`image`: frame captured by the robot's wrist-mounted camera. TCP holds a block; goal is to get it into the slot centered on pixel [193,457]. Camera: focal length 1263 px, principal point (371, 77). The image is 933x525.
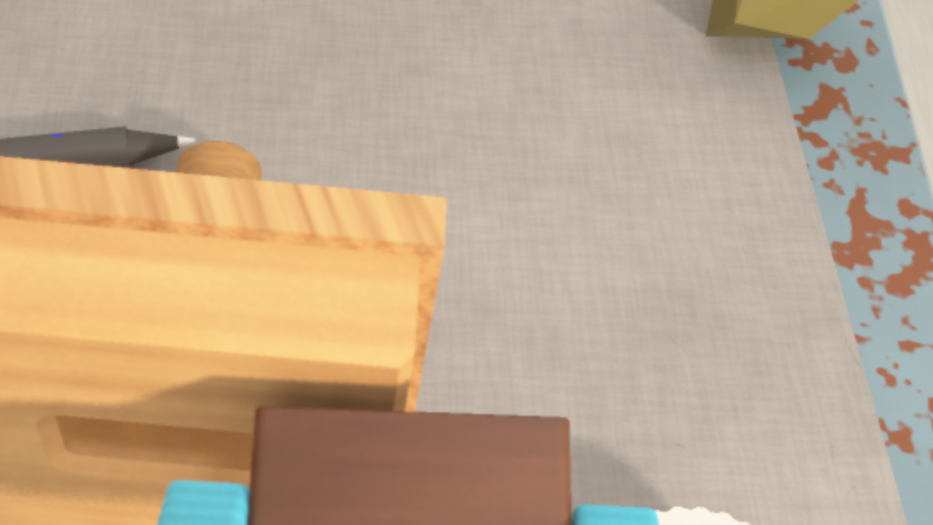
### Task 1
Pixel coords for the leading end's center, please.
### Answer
(411, 419)
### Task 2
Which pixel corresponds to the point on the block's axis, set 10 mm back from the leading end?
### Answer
(409, 505)
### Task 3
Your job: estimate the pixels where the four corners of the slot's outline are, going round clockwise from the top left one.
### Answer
(49, 420), (332, 447), (329, 492), (63, 467)
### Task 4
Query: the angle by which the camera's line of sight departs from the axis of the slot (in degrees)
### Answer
67°
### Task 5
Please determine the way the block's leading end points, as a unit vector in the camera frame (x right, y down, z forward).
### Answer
[0.04, -0.92, 0.39]
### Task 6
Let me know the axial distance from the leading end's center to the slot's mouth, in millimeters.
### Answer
2.7 mm
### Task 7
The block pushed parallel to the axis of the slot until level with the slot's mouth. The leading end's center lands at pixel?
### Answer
(412, 399)
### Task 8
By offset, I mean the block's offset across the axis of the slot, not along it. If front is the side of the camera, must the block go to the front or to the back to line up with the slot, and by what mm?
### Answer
To the back, 24.3 mm.
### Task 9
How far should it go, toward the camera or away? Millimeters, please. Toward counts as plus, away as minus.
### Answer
-24.3 mm
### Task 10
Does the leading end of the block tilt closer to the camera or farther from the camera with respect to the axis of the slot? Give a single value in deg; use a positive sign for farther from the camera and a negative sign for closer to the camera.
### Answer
-18
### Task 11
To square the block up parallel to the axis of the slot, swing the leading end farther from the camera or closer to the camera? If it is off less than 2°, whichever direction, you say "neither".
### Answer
farther
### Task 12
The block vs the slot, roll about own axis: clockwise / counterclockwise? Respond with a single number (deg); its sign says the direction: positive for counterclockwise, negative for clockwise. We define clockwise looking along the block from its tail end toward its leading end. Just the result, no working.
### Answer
3
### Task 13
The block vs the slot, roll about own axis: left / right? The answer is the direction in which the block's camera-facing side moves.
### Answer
left
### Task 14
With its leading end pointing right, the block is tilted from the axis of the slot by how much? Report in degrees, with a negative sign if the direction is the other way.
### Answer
-3
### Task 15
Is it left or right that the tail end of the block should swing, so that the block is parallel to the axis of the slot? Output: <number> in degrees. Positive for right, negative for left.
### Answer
-3
